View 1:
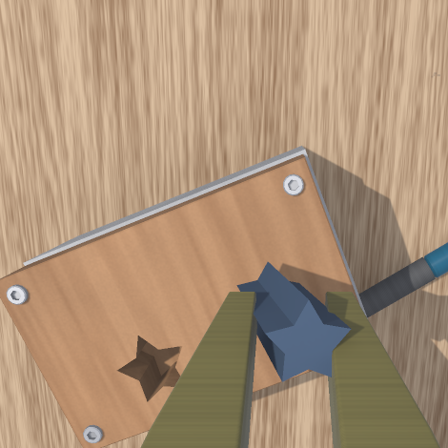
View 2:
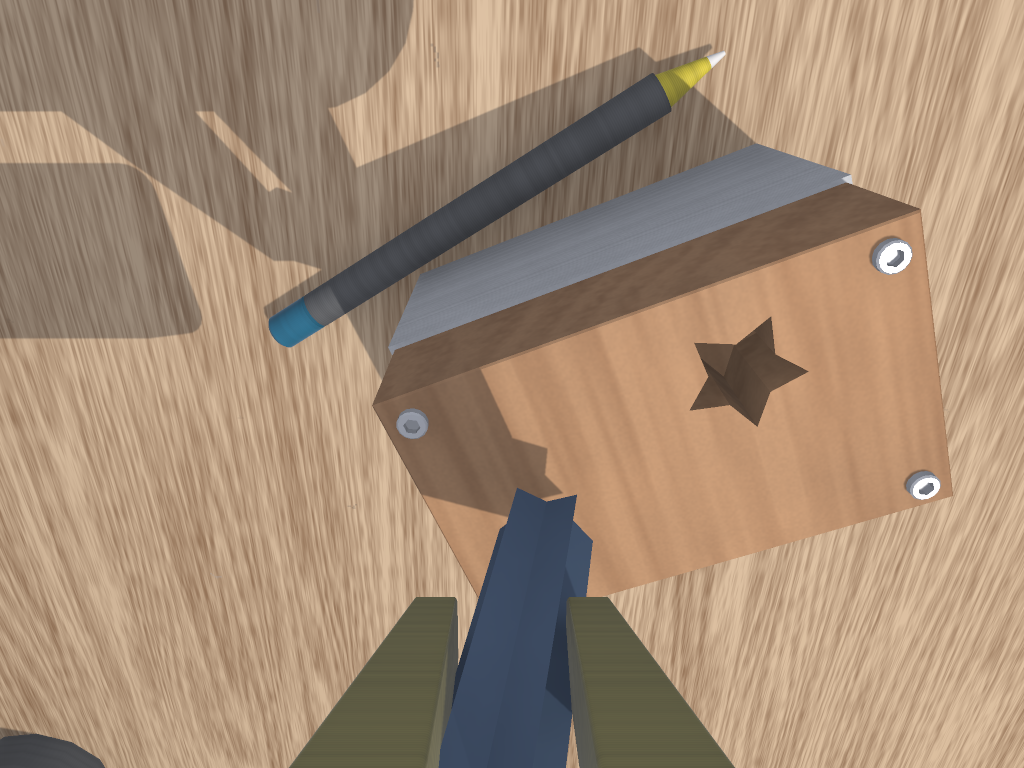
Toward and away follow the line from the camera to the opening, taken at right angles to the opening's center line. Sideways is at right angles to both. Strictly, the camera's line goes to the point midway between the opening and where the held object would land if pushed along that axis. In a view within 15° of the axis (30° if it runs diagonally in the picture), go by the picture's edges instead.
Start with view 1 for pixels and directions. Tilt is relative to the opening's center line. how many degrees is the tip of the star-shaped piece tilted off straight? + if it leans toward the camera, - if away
-7°

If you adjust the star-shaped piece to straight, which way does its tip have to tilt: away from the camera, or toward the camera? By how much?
Toward the camera, 7 degrees

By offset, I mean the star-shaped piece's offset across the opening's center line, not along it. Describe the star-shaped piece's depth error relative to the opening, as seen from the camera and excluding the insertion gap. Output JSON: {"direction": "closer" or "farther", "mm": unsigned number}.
{"direction": "closer", "mm": 36}

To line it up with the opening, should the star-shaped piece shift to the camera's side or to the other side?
the other side

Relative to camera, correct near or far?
Far

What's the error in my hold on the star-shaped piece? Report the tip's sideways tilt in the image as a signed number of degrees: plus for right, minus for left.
-9°

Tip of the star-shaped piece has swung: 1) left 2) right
1

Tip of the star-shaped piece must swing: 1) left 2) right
2

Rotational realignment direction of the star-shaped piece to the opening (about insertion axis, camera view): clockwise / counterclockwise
counterclockwise

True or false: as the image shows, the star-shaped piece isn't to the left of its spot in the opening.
True

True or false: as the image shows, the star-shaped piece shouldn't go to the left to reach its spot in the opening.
False
